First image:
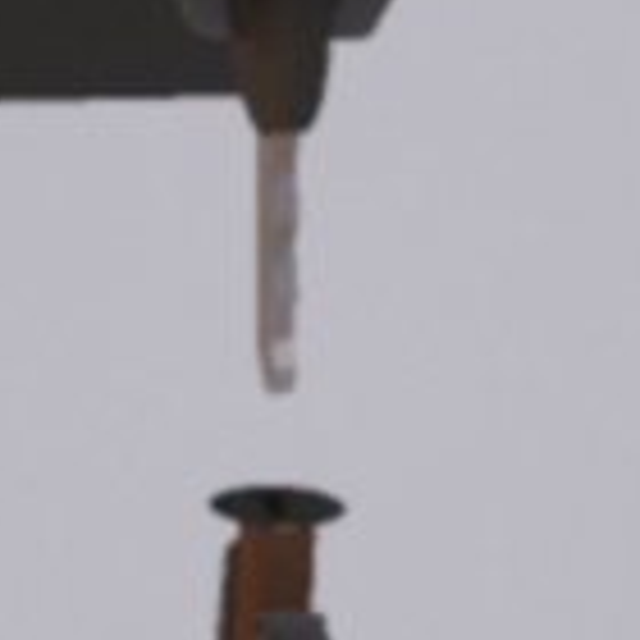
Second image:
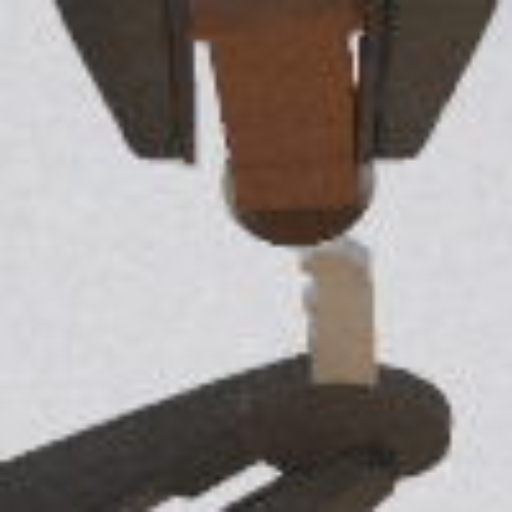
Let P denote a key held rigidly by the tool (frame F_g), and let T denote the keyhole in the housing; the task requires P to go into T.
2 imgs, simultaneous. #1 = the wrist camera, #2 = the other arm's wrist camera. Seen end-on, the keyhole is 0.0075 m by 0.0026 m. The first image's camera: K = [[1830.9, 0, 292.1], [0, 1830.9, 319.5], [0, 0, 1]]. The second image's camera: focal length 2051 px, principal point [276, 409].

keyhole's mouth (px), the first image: [277, 506]
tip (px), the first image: [278, 391]
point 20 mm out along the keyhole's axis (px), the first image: [286, 297]
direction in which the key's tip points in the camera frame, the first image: [0.00, 0.97, 0.24]
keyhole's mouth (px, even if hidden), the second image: [298, 179]
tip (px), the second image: [329, 241]
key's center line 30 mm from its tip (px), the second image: [342, 401]
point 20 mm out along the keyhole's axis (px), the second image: [313, 293]
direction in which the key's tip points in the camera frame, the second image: [-0.07, -0.47, -0.88]
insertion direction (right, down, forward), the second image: [-0.08, -0.43, -0.90]
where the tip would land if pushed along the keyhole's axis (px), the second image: [322, 177]
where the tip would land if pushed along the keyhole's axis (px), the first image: [273, 499]
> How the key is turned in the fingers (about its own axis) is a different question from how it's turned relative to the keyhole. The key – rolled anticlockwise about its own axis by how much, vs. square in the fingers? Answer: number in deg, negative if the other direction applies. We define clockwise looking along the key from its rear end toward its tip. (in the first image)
16
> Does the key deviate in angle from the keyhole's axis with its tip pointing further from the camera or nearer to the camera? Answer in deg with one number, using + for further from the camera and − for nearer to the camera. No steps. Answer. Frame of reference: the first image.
1
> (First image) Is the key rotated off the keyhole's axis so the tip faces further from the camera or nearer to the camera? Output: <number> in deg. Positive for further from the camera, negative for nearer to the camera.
1
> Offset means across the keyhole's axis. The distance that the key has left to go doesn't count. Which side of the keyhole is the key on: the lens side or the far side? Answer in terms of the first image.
the far side
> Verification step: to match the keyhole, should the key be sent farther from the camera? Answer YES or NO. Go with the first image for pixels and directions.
NO
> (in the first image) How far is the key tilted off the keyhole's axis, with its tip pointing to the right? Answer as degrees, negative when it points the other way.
2
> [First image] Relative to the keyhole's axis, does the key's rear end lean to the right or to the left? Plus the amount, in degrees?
left, 2°
